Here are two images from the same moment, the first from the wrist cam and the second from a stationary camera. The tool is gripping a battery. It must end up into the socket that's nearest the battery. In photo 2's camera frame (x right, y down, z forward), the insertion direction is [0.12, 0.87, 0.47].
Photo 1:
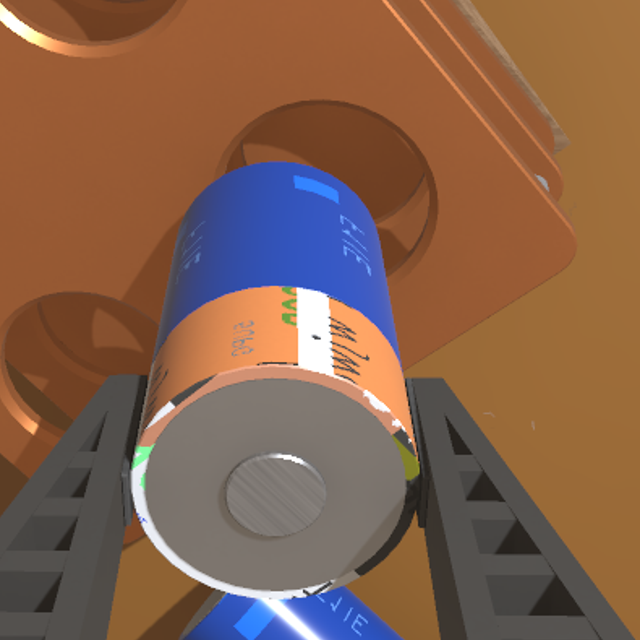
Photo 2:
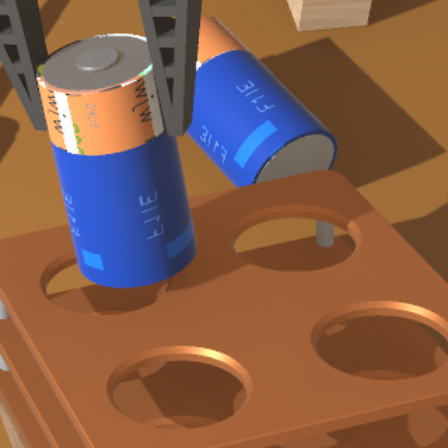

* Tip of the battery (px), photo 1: (277, 257)
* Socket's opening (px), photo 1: (323, 207)
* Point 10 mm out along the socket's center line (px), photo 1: (318, 236)
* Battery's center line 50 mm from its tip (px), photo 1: (276, 435)
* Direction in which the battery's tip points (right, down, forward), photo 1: [0.00, -0.47, 0.88]
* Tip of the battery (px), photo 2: (137, 255)
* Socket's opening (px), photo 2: (106, 279)
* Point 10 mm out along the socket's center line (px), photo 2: (104, 248)
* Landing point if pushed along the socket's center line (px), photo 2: (138, 270)
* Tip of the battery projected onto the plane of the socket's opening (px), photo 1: (281, 242)
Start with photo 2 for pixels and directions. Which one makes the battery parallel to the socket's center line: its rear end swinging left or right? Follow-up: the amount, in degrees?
Right, 7°
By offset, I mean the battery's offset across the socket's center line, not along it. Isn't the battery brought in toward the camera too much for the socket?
No
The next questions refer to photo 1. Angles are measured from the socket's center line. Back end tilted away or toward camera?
toward
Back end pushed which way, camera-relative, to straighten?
Away from the camera.
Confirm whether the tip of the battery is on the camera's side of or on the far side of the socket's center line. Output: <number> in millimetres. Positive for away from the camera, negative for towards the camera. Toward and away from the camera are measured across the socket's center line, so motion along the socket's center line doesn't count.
7.9
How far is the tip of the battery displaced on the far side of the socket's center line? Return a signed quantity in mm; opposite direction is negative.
7.9
